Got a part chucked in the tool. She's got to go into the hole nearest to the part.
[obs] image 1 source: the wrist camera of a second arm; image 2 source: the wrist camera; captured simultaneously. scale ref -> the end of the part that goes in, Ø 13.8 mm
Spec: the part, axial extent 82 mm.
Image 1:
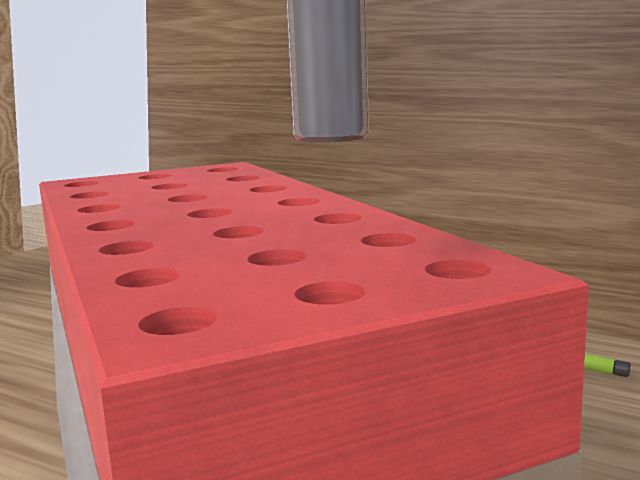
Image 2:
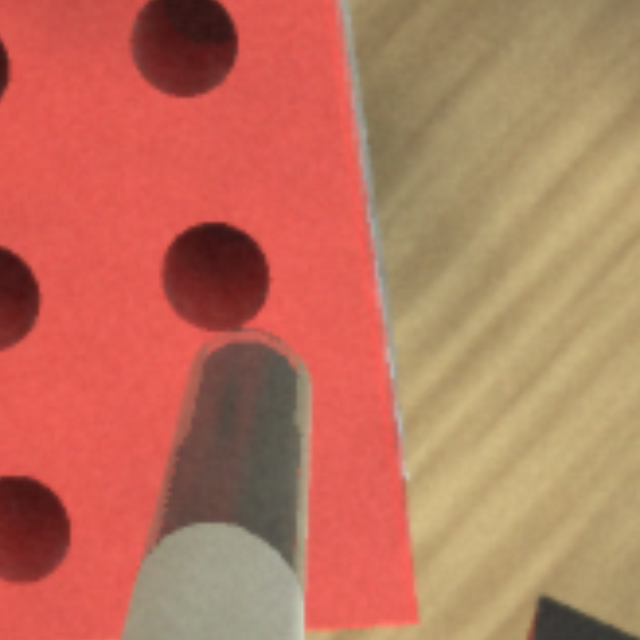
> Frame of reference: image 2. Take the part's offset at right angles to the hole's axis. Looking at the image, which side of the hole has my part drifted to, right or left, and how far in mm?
Right, 6 mm
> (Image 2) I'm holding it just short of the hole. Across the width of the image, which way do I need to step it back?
To the left.
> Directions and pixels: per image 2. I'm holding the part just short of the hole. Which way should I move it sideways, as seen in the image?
Left.
